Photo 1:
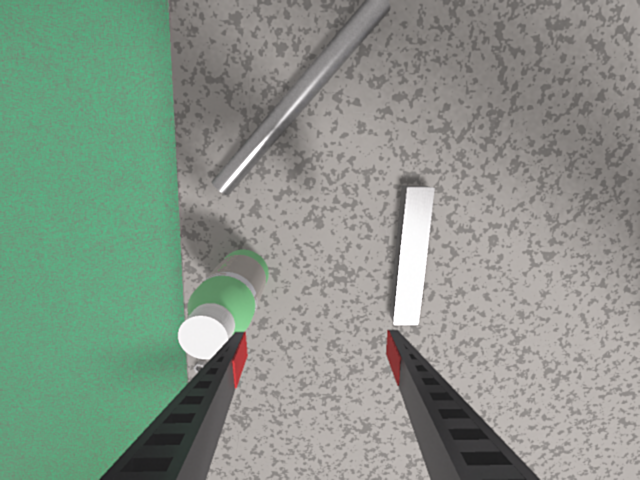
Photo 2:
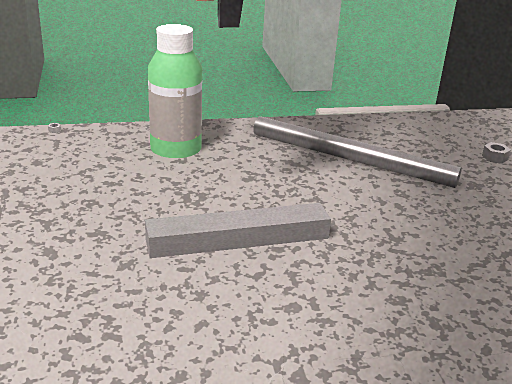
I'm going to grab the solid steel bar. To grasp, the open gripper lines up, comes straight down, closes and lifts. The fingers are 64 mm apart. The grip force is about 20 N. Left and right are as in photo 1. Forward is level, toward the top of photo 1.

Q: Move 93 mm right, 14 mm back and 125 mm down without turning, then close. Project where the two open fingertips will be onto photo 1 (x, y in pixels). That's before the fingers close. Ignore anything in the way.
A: [384, 271] and [456, 270]

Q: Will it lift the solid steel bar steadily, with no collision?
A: Yes.
